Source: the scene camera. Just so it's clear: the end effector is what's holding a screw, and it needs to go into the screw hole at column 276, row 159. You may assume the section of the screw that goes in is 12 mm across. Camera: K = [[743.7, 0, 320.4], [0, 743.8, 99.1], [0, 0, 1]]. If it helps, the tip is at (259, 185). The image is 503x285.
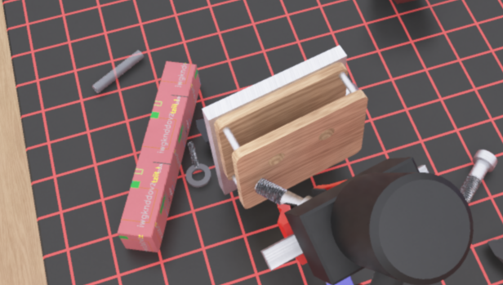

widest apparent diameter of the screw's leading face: 16 px
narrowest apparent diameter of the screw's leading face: 7 px
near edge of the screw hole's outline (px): (274, 155)
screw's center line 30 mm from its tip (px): (293, 202)
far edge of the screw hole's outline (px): (278, 162)
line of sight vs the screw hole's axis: 65°
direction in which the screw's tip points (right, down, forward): [-0.82, -0.36, 0.44]
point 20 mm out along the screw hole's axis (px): (290, 181)
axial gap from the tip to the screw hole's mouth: 4 mm
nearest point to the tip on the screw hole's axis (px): (279, 163)
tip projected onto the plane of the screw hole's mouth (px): (257, 180)
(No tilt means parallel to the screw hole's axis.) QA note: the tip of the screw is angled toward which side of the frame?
Left
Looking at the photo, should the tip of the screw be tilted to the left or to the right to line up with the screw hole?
To the right.
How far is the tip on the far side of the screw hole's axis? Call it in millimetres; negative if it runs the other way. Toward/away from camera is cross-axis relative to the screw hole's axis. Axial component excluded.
14
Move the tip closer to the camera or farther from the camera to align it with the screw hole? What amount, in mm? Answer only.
closer, 14 mm
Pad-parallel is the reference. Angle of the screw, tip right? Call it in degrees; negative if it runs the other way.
-26
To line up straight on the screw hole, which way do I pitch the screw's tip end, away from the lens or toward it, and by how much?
Toward the lens, 7°
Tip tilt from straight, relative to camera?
7° away from the camera.
